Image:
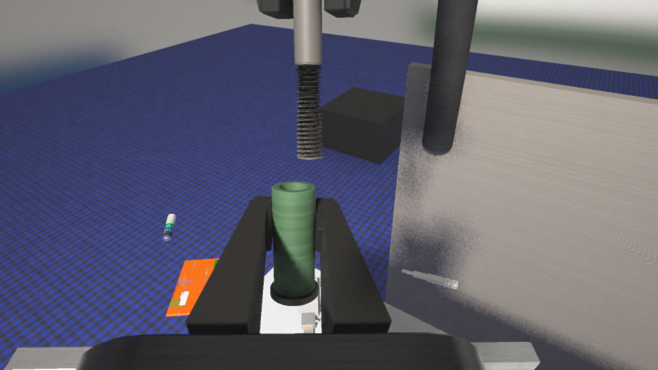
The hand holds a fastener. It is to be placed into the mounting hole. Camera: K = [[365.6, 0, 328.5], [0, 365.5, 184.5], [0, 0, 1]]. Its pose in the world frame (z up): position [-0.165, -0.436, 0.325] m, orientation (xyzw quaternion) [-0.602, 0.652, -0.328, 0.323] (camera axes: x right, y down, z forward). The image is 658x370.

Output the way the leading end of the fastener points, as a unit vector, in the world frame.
[-0.35, 0.05, -0.93]
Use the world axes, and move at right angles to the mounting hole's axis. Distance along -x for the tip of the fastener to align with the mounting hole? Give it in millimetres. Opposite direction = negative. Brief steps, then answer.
Move right ≈ -5.9 mm, along [-0.01, -1.00, -0.07]
Move farther from the camera ≈ -6.3 mm, along [0.94, 0.02, -0.34]
x: -5.9 × -0.01 + -6.3 × 0.94 = -5.9 mm
Final answer: 5.9
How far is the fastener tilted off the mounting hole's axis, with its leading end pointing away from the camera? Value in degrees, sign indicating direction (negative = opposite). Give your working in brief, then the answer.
If it were straight, the fastener would be seen about 79° from end-on
It's seen about 80° from end-on
Its rear end leans 80 - 79 = 1° farther from the camera, so its leading end points closer to the camera
Final answer: -1
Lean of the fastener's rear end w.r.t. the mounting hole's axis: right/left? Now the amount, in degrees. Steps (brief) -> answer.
Leading end at (309, 157)
50 mm back along its center line: (307, 12)
If it were straight, that would be at (310, 12)
The difference has a component of 3.0 px left
At about 2.95 px/mm, that's 3.0 / 2.95 = 1.0 mm
Its rear end leans asin(1.0 / 50) = 1° that way, so its leading end points right
Final answer: left, 1 degree
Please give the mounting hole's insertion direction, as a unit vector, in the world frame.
[-0.34, 0.07, -0.94]
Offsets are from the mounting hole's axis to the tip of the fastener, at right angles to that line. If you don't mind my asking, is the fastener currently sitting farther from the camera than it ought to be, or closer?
farther
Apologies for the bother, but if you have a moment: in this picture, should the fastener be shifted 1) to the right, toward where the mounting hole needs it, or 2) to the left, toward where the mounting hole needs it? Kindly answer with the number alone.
2
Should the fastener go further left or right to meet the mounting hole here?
left
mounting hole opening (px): (293, 186)
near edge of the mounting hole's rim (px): (293, 190)
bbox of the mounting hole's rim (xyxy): [279, 182, 308, 190]
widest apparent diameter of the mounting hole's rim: 30 px
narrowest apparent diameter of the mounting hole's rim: 8 px
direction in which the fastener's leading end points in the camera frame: [0.00, 0.97, 0.25]
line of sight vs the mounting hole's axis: 75 degrees
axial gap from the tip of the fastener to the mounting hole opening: 9.5 mm
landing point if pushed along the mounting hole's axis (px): (309, 182)
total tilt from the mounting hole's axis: 1 degree
